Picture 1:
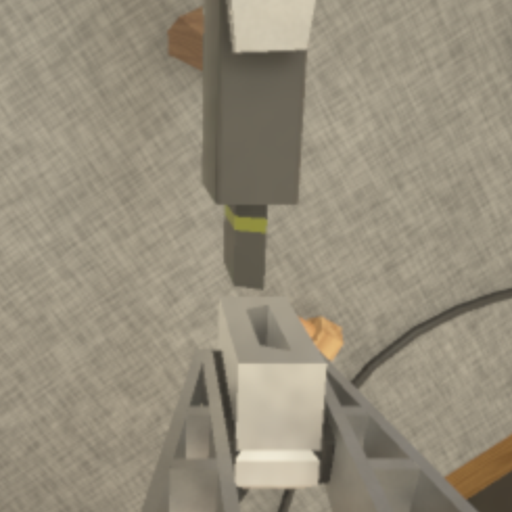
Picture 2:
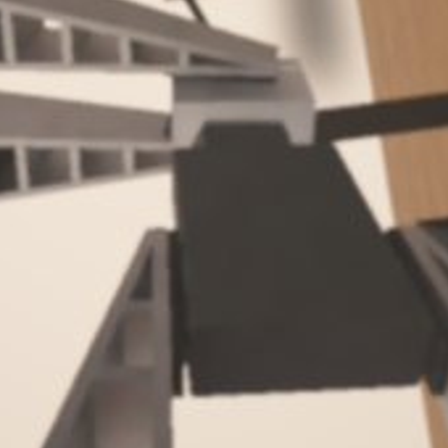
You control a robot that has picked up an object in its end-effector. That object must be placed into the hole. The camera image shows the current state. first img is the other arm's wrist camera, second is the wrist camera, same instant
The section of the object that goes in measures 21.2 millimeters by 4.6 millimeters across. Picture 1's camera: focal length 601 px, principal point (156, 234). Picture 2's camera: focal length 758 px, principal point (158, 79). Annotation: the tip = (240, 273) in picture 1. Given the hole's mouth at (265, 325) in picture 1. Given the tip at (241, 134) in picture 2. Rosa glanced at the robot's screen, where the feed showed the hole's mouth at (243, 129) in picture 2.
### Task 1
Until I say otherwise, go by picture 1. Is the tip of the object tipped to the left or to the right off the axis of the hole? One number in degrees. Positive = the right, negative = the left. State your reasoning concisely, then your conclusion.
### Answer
Tip at (240, 273)
30 mm back along its center line: (246, 98)
If it were straight, that would be at (247, 98)
The difference has a component of 1.0 px to the left
At about 6.15 px/mm, that's 1.0 / 6.15 = 0.2 mm
Its back end leans asin(0.2 / 30) = 0° that way
Final answer: 0
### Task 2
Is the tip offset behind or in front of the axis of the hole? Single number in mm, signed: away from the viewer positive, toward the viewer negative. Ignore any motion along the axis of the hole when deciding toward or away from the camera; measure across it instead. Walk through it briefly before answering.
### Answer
Picture 1: tip at (240, 273), hole at (265, 325)
Picture 2: tip at (241, 134), hole at (243, 129)
Let g be the gap along the axis, d the offset away from picture 1's camera, and s the offset to the right in picture 1
s ≈ -4.7 mm
In picture 1 it looks 8.7 mm out along the axis: 0.93 g + 0.38 d + 0.01 s = 8.7
In picture 2 it looks -0.6 mm across the axis (right is positive): 0.93 d - 0.38 s = -0.6
Solving: g = 10.5 mm, d = -2.6 mm
Final answer: -2.6
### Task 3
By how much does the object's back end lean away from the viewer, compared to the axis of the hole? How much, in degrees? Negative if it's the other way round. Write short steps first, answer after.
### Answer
If it were straight, the object would be seen about 72° from end-on
It's seen about 75° from end-on
Its back end leans 75 - 72 = 3° away from the viewer, so its tip points toward the viewer
Final answer: 3
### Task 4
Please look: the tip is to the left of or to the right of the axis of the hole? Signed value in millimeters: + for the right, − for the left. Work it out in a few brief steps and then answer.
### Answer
Tip at (240, 273), hole at (265, 325)
Gap along the axis ≈ 10.5 mm
Pushed straight in, it lands at (238, 329)
Its miss has a component of 26.5 px to the left
Scale that way ≈ 5.61 px/mm
Offset = 26.5 / 5.61 = 4.7 mm
Final answer: -4.7
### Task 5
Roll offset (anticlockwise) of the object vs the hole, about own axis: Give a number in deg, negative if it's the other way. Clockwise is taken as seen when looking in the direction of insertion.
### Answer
0
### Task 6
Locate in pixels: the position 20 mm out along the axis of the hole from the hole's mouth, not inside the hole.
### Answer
(270, 218)
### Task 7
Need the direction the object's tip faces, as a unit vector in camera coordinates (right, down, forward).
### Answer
[0.00, 0.98, 0.19]
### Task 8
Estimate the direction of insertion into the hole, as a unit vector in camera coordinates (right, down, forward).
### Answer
[0.00, 0.97, 0.24]
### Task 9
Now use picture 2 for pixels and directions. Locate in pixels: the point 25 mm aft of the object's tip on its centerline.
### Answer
(263, 207)
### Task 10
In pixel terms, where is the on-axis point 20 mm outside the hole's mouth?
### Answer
(254, 181)
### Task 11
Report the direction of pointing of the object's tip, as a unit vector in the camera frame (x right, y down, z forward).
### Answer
[-0.06, -0.44, 0.90]
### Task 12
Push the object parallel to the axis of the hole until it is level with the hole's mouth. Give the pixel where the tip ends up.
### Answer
(236, 109)
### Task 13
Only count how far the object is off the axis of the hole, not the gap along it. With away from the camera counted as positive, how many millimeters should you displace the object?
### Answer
5.3 mm
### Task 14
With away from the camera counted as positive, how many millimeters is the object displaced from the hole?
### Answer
-5.3 mm
